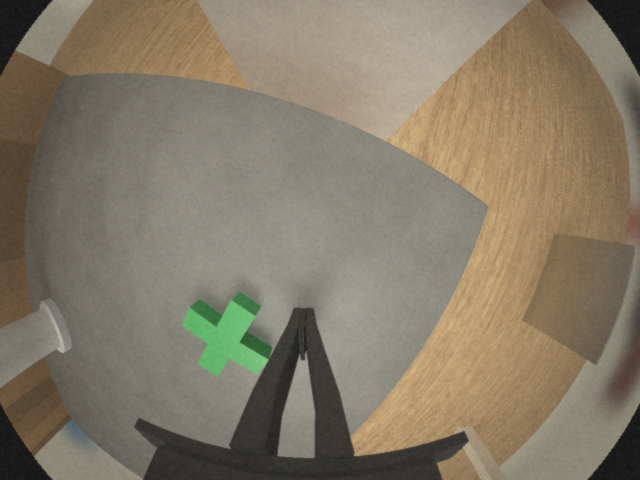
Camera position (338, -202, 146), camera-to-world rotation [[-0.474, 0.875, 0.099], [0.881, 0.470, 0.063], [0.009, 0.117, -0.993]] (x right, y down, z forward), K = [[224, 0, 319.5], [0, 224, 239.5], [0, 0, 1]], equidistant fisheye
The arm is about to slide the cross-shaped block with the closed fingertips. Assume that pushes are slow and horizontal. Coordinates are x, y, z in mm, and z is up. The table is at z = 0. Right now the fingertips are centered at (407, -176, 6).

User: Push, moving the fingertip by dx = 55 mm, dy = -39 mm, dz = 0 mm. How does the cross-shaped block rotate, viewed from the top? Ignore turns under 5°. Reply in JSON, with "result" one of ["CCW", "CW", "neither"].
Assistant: {"result": "CW"}

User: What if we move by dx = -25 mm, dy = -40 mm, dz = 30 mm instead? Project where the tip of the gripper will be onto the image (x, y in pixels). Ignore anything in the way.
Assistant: (255, 276)
